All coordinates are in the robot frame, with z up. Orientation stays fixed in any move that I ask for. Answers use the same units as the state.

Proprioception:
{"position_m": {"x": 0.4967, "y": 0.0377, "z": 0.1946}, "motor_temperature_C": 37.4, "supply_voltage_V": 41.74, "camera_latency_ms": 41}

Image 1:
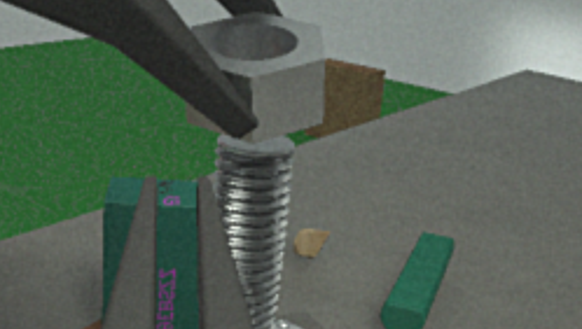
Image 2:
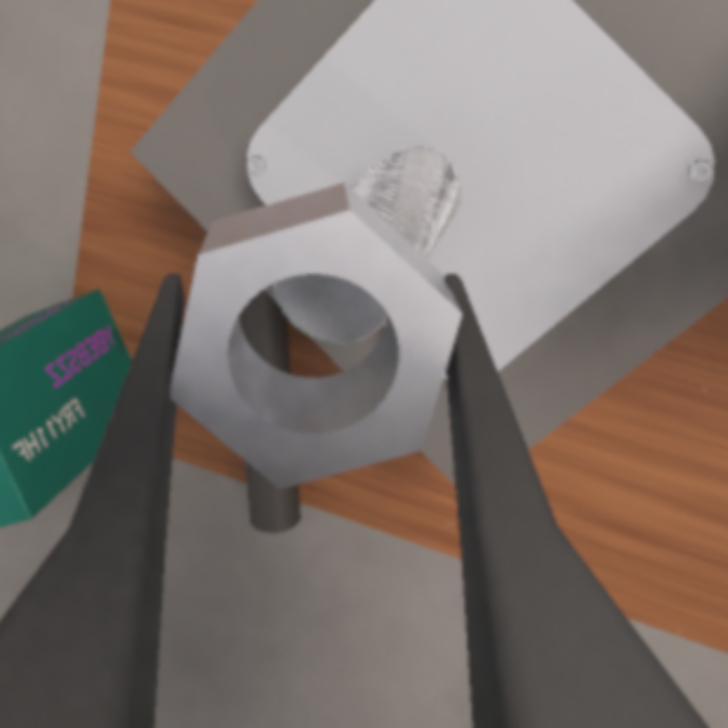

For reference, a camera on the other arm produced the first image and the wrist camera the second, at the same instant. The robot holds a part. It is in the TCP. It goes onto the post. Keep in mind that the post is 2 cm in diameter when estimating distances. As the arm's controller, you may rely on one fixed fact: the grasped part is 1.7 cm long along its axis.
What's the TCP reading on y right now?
0.0377 m
